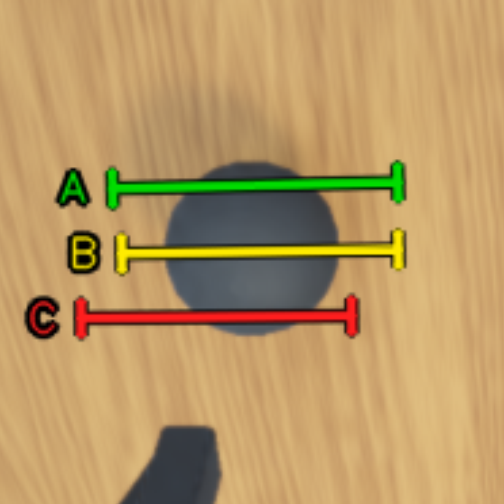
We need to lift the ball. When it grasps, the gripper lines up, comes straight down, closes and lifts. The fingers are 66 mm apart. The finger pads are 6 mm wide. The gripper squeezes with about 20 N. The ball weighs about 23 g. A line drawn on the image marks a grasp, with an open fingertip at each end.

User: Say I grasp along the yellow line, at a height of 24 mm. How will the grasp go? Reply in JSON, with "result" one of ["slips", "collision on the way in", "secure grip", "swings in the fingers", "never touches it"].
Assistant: {"result": "secure grip"}
